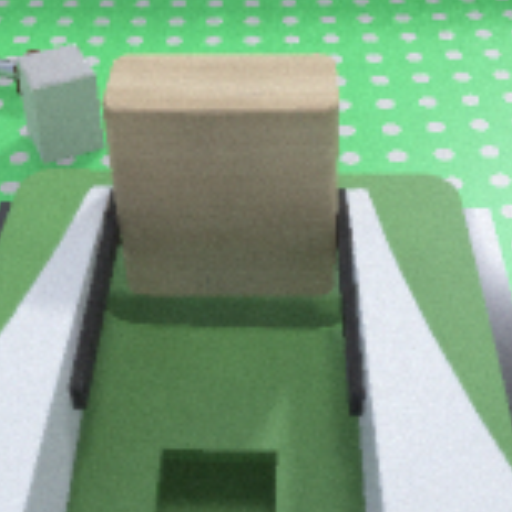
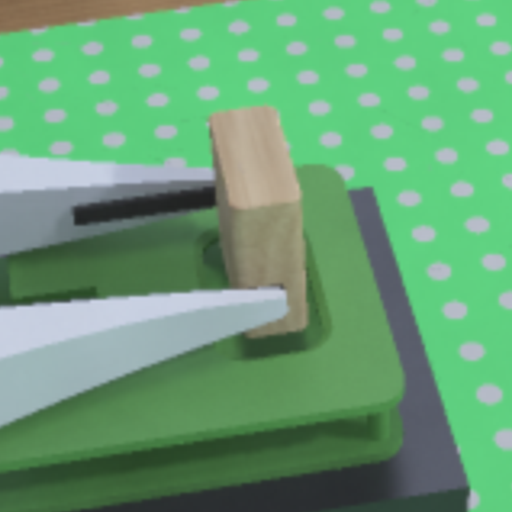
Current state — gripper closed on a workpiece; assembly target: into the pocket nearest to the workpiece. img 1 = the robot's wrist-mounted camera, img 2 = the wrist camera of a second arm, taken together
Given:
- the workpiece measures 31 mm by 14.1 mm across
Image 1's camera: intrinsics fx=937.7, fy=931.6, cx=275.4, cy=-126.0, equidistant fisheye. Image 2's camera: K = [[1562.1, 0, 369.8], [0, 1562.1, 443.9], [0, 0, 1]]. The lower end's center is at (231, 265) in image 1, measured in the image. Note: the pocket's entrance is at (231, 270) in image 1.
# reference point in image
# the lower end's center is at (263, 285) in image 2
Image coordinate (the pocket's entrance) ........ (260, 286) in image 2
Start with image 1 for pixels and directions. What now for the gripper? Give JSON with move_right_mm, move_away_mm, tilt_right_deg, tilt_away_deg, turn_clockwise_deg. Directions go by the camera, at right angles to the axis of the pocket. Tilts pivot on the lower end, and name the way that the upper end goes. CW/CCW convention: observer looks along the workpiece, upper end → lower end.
{"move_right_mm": -0.2, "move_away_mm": -0.6, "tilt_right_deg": 1, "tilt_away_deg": 0, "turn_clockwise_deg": 1}
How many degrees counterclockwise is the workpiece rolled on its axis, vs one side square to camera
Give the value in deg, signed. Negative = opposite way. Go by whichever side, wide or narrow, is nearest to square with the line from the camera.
-4
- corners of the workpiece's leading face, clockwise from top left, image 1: (139, 236), (328, 236), (332, 295), (129, 294)
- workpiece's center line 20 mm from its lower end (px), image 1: (226, 167)
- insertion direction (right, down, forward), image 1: [0.00, 0.94, 0.35]
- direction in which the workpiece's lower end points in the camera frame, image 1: [0.01, 0.93, 0.36]
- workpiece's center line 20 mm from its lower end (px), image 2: (258, 213)
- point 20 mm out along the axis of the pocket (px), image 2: (255, 215)
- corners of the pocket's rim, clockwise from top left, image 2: (197, 234), (295, 220), (328, 342), (223, 358)
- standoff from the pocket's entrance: 0 mm
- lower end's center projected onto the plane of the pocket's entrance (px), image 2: (263, 286)
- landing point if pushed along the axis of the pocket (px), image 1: (231, 267)
